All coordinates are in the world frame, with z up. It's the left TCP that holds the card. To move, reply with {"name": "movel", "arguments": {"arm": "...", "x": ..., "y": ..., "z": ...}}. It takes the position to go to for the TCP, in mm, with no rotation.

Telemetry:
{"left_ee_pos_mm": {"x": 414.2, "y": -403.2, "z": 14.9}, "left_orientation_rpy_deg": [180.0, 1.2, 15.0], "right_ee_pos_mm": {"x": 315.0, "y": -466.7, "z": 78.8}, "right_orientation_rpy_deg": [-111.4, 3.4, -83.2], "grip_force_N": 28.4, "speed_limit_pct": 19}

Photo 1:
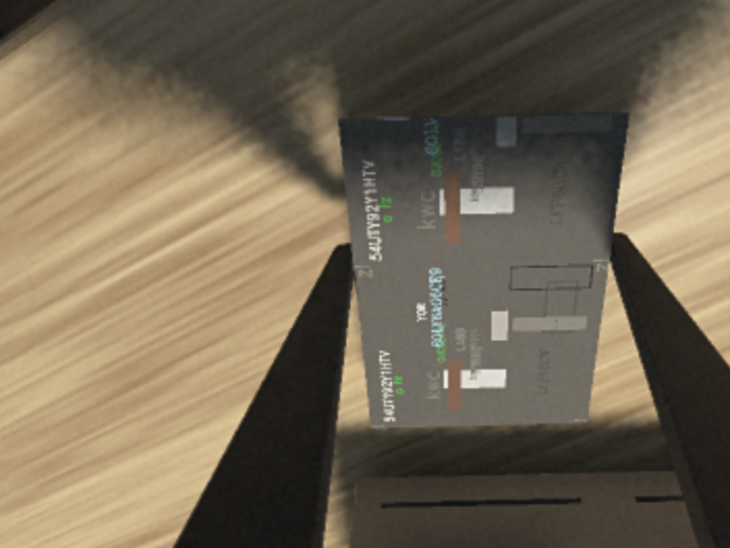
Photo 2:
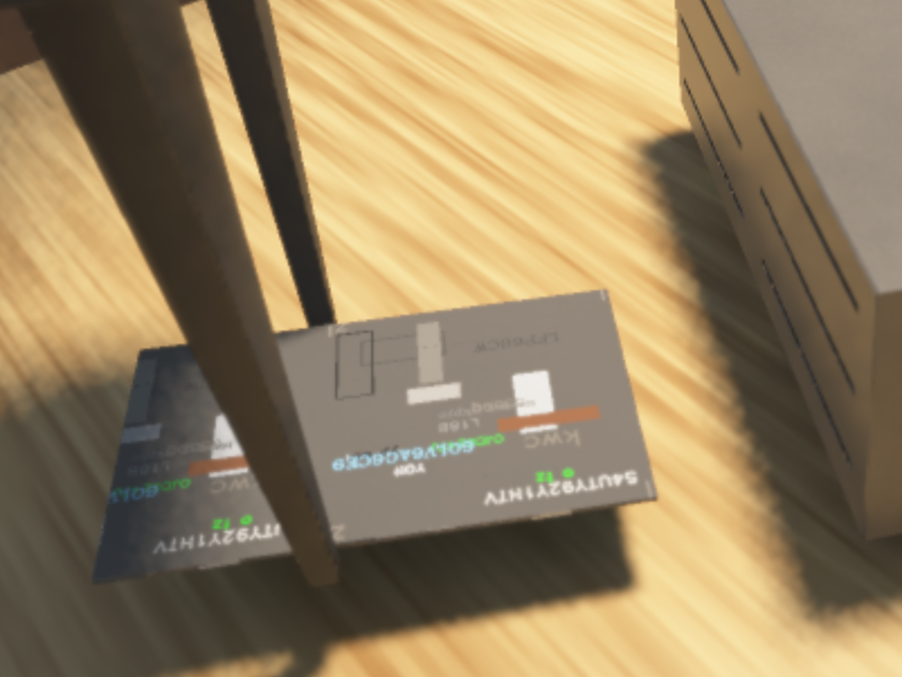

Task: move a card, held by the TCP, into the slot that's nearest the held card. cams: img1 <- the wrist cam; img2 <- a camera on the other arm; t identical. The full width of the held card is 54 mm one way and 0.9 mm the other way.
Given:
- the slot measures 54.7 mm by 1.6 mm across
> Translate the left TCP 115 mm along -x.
{"name": "movel", "arguments": {"arm": "left", "x": 299.2, "y": -403.2, "z": 14.9}}
